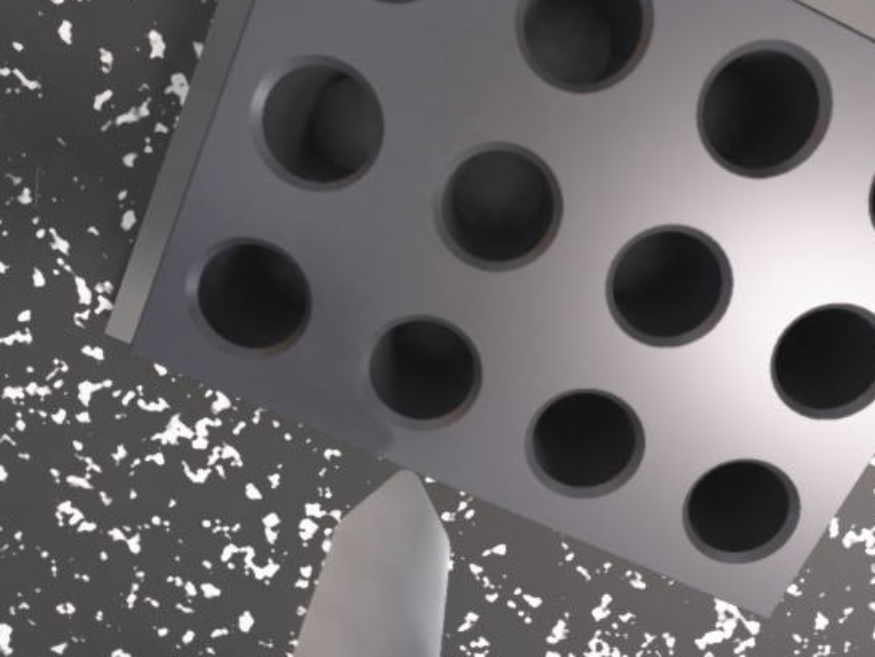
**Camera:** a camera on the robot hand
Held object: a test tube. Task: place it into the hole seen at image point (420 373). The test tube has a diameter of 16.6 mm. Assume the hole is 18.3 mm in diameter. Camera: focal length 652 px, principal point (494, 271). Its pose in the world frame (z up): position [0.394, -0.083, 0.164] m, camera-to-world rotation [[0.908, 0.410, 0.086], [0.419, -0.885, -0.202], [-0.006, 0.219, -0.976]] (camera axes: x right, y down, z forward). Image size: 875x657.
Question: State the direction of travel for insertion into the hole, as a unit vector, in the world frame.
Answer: [0.00, 0.00, -1.00]
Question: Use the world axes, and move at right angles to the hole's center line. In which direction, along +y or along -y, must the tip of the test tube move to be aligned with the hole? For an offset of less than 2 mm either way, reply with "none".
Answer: +y
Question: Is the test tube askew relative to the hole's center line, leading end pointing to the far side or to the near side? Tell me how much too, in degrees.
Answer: Near side, 7.2°
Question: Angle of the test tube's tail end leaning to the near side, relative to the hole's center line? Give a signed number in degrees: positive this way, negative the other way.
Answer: -7.2
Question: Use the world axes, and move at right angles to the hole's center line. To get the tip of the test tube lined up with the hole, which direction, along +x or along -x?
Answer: -x
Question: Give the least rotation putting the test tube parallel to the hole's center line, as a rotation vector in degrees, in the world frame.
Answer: [-7, -3, 0]
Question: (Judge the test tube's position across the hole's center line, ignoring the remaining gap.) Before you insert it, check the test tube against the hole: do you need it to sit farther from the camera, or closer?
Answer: Closer
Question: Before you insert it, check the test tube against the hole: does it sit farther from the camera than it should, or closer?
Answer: Farther
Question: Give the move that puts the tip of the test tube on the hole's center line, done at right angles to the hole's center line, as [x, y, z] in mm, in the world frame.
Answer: [-4.6, 14.0, 0.0]
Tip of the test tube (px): (406, 480)
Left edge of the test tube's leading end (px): (393, 477)
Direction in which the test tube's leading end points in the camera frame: [0.01, -0.34, 0.94]
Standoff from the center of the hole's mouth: 9.2 mm
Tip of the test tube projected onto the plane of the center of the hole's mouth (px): (413, 452)
